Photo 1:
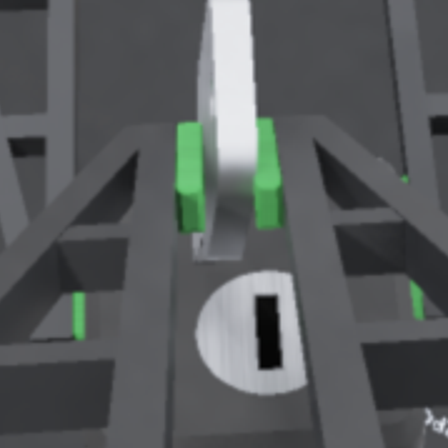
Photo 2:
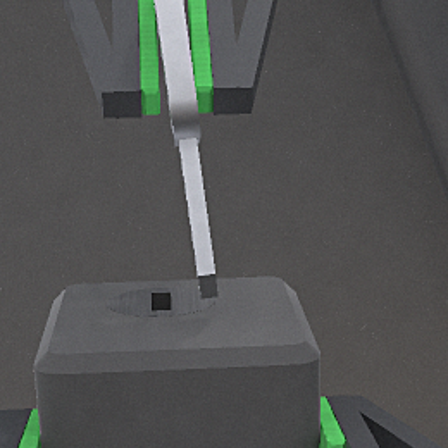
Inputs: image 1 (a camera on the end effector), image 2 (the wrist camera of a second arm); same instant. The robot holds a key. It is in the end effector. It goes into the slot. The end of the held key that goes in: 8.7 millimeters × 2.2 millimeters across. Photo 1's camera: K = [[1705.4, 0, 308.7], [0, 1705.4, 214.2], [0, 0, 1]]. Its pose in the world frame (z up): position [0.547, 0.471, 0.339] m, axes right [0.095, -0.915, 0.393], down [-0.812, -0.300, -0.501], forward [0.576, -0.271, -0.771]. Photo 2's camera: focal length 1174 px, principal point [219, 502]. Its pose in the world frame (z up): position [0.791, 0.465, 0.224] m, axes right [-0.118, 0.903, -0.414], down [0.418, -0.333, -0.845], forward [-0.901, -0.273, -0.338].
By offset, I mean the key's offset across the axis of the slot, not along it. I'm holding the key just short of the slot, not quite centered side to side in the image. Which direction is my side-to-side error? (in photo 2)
Rightward.

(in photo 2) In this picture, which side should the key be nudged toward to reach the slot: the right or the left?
It should be nudged toward the left.

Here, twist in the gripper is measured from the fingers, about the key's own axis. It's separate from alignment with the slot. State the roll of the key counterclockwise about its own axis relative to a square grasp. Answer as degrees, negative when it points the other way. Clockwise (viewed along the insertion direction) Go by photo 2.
-0.6

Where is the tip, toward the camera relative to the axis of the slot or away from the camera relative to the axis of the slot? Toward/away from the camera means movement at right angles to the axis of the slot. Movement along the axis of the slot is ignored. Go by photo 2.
toward

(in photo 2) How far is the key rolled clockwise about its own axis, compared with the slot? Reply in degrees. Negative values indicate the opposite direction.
-0.3

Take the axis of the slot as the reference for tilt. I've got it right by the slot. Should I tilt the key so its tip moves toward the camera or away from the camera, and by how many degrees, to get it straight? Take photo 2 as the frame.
Tip away from the camera, 11.8°

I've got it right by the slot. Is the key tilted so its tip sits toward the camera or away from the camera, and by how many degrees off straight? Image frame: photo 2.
Tip toward the camera, 11.8°

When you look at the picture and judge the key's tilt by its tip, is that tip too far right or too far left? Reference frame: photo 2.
The tip is too far right.

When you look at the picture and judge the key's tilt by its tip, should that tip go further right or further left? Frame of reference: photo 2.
The tip should go further left.

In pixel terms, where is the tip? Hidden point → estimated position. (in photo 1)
[203, 253]

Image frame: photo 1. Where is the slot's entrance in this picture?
[268, 331]

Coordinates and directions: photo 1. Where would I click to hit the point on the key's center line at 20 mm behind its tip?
[217, 171]

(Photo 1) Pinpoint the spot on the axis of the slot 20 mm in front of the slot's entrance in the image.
[264, 219]

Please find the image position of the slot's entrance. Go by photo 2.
[161, 301]

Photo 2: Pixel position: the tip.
[209, 297]

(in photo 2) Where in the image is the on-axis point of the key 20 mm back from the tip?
[186, 134]

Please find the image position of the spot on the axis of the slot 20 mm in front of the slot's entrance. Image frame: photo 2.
[153, 147]

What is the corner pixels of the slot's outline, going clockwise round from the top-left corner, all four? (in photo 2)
[152, 293], [170, 292], [171, 310], [151, 311]

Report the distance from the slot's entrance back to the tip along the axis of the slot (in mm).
3

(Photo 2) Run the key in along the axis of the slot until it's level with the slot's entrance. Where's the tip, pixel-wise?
[210, 316]

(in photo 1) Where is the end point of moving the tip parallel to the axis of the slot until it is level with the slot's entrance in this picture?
[205, 266]
